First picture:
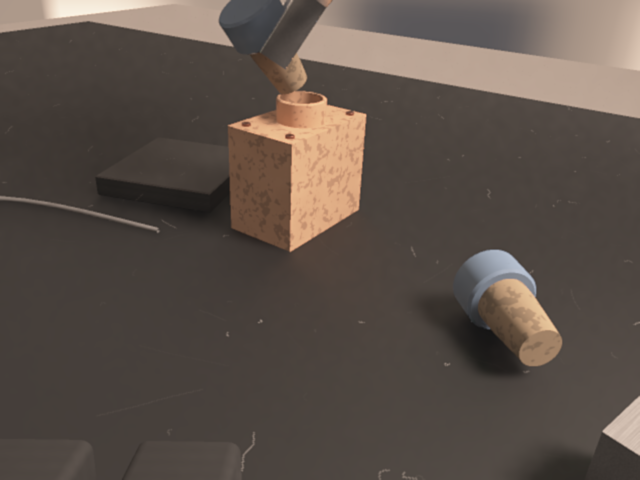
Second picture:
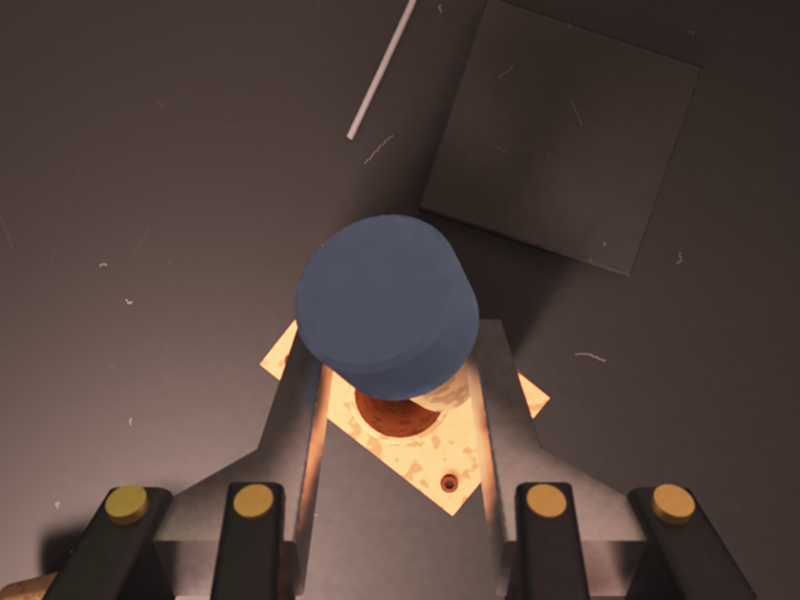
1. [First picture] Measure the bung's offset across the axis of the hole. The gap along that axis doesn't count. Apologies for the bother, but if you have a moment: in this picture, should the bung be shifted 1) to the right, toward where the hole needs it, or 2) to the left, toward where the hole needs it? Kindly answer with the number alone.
1
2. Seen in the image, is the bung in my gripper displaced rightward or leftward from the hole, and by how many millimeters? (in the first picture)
Leftward, 4.3 mm
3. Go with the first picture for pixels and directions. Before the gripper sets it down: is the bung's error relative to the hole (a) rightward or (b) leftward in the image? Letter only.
b
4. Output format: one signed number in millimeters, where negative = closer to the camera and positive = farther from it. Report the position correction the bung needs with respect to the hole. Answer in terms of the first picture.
-8.5
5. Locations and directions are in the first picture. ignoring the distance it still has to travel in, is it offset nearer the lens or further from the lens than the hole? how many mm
further from the lens, 8.5 mm
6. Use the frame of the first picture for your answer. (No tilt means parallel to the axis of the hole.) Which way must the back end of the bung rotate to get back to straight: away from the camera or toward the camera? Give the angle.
Away from the camera, 21°
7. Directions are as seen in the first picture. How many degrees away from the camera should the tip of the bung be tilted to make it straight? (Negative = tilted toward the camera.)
-21°
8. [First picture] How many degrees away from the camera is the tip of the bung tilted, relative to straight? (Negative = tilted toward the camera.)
21°
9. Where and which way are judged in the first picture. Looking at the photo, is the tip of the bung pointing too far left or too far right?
It's pointing too far right.
